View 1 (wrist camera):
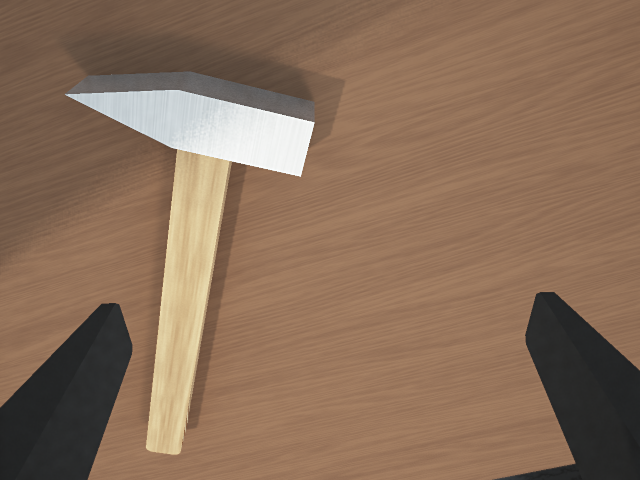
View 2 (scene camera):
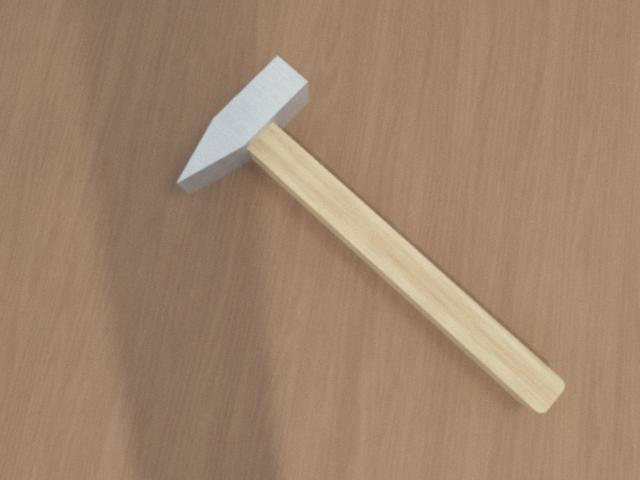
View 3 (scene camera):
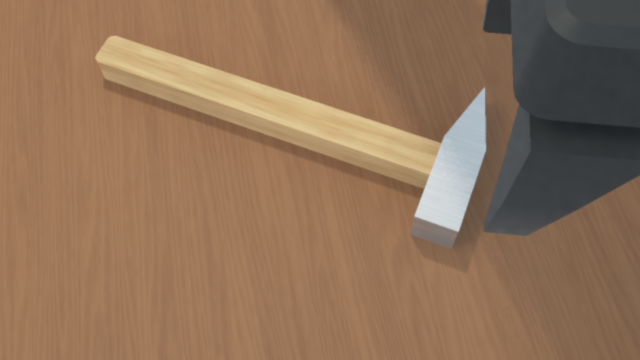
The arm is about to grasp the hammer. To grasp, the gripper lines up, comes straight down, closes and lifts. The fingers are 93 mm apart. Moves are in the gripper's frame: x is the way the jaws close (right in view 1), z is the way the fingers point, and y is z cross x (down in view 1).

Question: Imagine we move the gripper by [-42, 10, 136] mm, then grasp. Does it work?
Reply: Yes
